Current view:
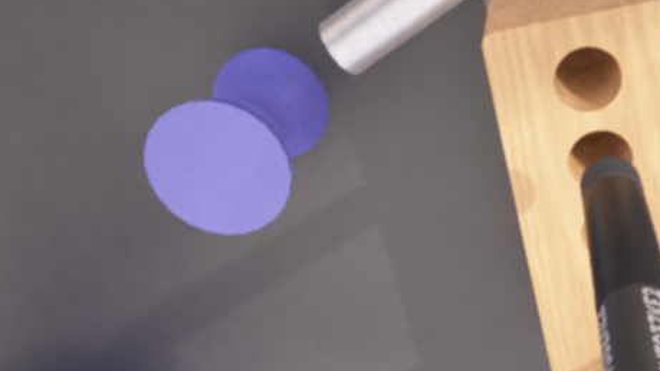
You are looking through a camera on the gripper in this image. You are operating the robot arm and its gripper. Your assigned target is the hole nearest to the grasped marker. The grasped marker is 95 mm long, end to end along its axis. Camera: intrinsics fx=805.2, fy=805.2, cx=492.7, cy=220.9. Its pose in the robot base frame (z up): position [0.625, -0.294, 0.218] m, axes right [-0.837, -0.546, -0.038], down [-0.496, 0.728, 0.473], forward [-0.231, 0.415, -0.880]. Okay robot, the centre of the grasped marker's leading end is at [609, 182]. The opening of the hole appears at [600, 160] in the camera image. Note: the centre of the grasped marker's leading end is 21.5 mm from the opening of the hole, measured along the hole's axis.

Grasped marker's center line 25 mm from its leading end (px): [622, 244]
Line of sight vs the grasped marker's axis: 27 deg
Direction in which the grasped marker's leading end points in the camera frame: [0.04, -0.48, 0.88]
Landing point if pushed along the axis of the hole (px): [601, 141]
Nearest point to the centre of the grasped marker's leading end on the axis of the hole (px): [608, 202]

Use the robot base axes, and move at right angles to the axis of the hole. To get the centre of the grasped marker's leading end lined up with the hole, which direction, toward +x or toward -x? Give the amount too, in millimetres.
2.6 mm -x

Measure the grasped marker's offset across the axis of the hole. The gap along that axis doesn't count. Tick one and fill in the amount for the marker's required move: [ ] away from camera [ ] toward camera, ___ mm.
Away from camera, 4.5 mm

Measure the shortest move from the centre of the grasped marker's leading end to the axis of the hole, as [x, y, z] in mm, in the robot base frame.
[-2.6, 3.8, 0.0]

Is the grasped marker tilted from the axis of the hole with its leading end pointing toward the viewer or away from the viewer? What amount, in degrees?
1 deg toward

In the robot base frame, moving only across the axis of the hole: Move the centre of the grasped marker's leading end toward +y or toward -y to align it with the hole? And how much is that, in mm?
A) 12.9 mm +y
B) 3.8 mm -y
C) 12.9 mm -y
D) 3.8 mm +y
D
